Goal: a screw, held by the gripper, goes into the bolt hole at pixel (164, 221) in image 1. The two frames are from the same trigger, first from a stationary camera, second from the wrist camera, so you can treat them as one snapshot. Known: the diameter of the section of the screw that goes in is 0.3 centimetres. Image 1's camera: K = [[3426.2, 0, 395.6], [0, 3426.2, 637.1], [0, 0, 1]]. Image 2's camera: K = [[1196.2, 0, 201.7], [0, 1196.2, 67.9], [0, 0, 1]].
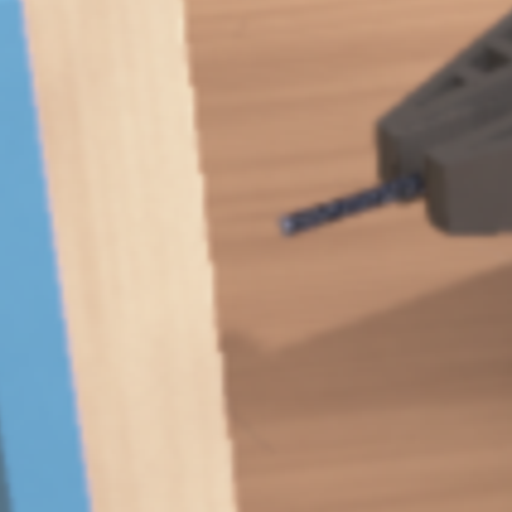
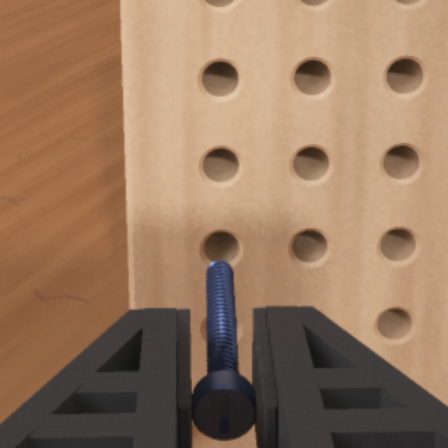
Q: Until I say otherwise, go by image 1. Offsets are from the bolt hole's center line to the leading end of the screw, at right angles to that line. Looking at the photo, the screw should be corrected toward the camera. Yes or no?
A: Yes

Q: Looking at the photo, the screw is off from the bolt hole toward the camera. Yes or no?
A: No
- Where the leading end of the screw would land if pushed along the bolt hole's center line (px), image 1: (171, 265)
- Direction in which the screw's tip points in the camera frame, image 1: [-0.85, 0.33, -0.41]
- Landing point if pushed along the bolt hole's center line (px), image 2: (215, 211)
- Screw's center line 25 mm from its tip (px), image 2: (224, 404)
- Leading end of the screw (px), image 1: (283, 227)
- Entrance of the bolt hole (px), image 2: (221, 166)
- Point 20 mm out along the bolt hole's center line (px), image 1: (304, 174)

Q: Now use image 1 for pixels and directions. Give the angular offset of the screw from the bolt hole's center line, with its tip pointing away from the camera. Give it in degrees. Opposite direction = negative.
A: 0
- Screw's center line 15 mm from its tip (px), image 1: (386, 194)
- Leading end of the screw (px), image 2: (219, 271)
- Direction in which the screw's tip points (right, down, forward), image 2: [0.00, -0.30, 0.95]
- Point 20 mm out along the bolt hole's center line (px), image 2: (227, 238)

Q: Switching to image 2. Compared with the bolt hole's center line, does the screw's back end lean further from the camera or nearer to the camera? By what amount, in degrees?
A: Further, 1°

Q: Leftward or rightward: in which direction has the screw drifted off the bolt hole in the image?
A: Leftward

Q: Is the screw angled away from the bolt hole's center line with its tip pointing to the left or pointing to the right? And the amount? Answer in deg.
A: Right, 1°

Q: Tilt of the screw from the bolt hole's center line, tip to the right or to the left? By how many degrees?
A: Right, 1°
